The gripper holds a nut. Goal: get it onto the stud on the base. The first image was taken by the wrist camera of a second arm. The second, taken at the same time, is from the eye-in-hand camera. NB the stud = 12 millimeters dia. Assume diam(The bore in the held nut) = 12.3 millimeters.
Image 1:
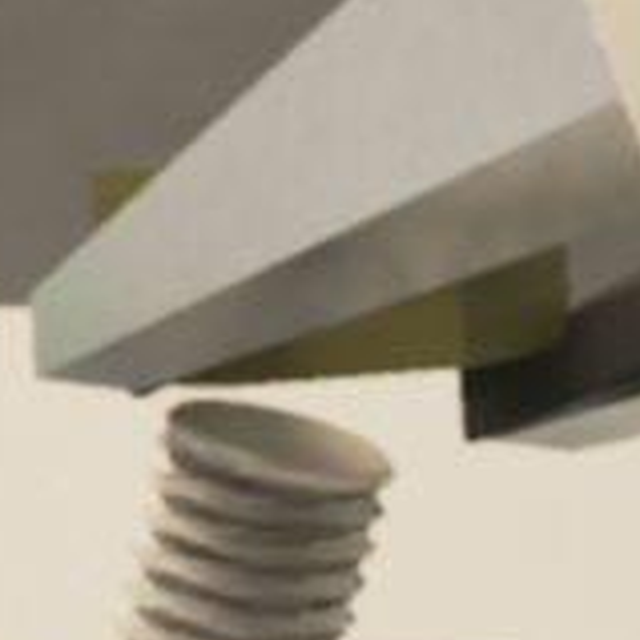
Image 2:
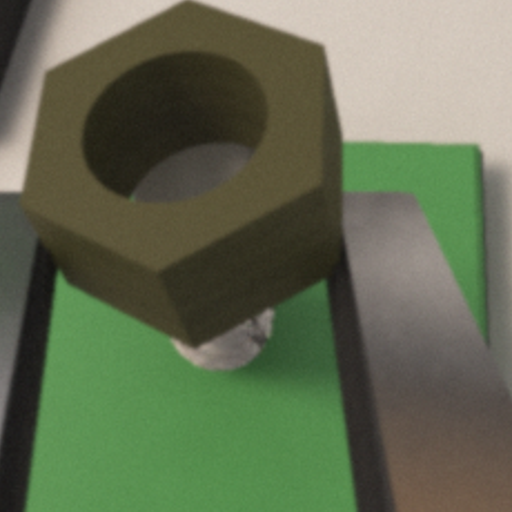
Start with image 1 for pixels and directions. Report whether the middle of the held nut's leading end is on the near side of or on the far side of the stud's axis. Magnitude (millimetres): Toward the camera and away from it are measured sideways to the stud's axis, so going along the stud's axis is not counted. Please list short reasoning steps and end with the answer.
Image 1: leading end at (338, 365), stud at (281, 434)
Image 2: leading end at (207, 212), stud at (208, 191)
Let g be the gap along the axis, d the offset away from image 1's camera, and s the offset to the right in image 1
s ≈ 1.8 mm
In image 1 it looks 3.9 mm out along the axis: 0.97 g + 0.23 d = 3.9
In image 2 it looks -1.5 mm out along the axis: 0.31 g + 0.73 d - 0.61 s = -1.5
Solving: g = 4.6 mm, d = -2.5 mm
So: 2.5 mm to the near side

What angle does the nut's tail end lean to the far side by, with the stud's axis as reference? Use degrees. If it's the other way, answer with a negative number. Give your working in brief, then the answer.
If it were straight, the nut would be seen about 78° from end-on
It's seen about 86° from end-on
Its tail end leans 86 - 78 = 8° to the far side, so its leading end points to the near side
So: +8

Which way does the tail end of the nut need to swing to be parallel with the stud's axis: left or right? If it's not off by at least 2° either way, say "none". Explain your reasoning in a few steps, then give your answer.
Leading end at (338, 365)
10 mm back along its center line: (322, 154)
If it were straight, that would be at (391, 161)
The difference has a component of 69.1 px left
At about 21.27 px/mm, that's 69.1 / 21.27 = 3.2 mm
Its tail end leans asin(3.2 / 10) = 19° that way, so its leading end points right
So: Right
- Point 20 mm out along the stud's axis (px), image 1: (385, 32)
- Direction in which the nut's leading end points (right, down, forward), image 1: [0.09, 0.98, 0.16]
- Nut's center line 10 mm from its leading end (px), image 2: (174, 125)
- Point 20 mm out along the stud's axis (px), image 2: (199, 86)
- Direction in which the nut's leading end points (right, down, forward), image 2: [0.23, 0.56, 0.80]
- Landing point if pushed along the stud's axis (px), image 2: (209, 230)
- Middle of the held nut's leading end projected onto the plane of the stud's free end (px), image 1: (314, 455)
